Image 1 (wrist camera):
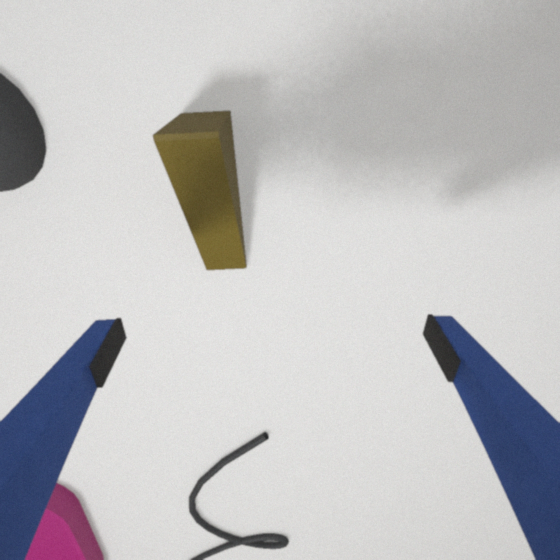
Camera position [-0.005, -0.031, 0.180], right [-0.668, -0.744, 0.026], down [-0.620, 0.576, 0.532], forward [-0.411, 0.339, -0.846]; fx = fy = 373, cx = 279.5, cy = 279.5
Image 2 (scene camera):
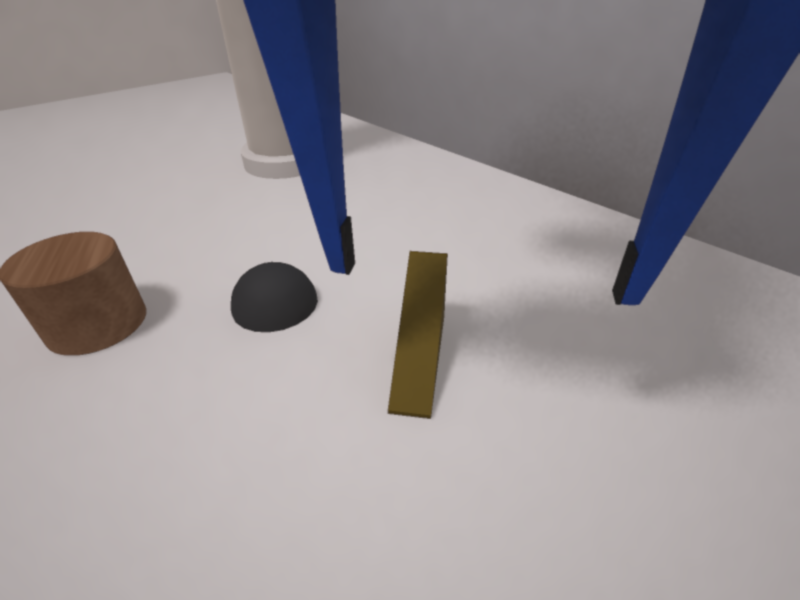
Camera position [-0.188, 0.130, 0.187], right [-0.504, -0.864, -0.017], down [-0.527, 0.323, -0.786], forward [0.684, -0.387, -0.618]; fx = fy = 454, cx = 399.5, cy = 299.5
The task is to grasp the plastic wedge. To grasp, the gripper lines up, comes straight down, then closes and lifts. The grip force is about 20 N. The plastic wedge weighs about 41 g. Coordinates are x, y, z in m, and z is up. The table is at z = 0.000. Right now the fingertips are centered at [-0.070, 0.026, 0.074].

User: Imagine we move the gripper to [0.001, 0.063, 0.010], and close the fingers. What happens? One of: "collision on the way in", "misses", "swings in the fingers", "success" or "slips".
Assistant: collision on the way in

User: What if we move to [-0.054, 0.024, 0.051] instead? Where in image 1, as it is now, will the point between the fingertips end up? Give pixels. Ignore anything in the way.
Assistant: [251, 265]

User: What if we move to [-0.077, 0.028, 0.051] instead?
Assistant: [283, 305]
